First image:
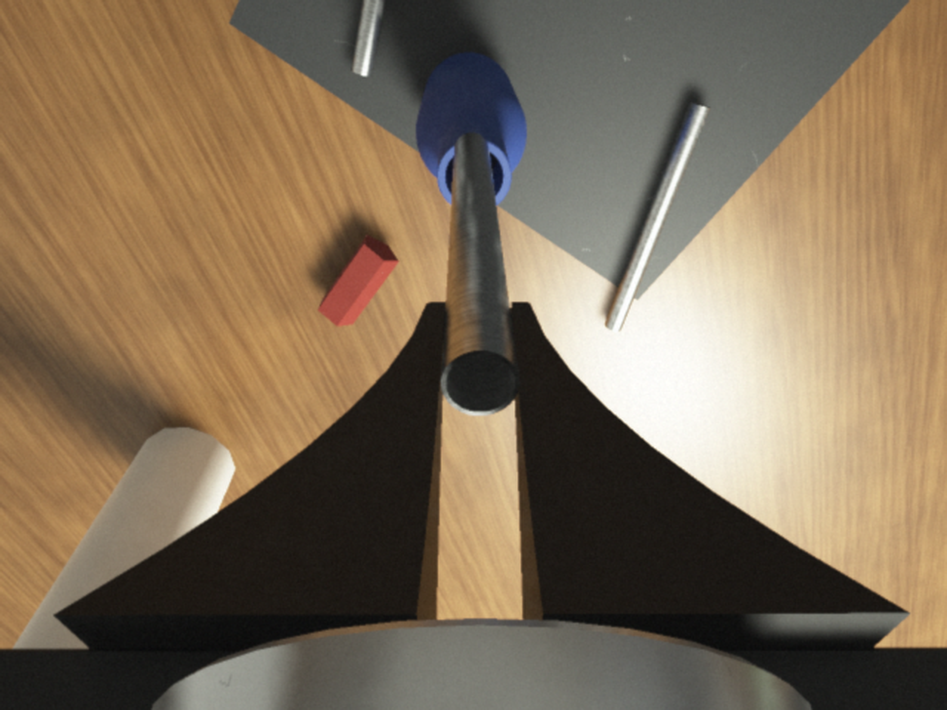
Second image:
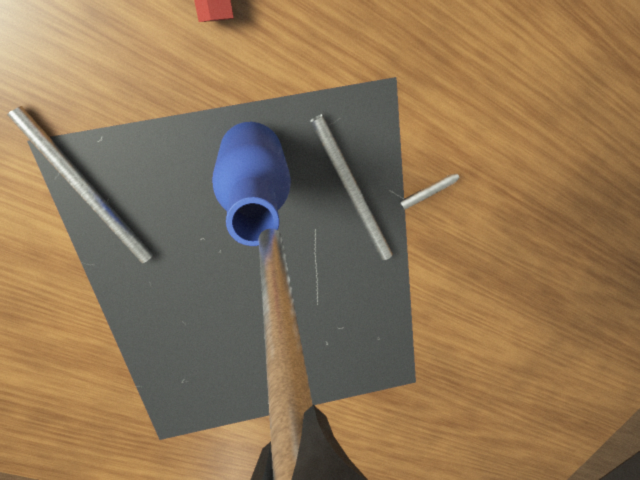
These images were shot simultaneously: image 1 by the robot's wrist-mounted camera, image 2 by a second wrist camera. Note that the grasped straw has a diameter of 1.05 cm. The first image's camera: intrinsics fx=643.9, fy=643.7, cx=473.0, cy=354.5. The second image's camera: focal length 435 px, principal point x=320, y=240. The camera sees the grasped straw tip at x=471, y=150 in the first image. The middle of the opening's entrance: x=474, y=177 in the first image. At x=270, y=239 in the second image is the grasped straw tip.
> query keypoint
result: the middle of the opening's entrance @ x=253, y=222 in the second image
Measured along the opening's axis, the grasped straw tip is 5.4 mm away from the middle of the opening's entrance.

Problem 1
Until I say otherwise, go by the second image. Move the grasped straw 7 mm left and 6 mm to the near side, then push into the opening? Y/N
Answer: Yes. It's already straight, so go ahead.
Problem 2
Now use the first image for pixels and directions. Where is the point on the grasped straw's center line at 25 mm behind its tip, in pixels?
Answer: x=472, y=173
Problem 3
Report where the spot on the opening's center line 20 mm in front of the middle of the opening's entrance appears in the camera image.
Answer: x=475, y=196
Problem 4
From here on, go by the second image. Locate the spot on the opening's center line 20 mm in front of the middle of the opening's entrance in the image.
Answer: x=253, y=241
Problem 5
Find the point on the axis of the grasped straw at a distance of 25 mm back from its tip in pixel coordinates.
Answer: x=273, y=265
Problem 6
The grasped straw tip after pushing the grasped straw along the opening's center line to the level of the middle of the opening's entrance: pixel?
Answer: x=269, y=234
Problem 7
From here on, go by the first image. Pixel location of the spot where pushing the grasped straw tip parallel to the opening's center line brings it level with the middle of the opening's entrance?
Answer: x=471, y=146
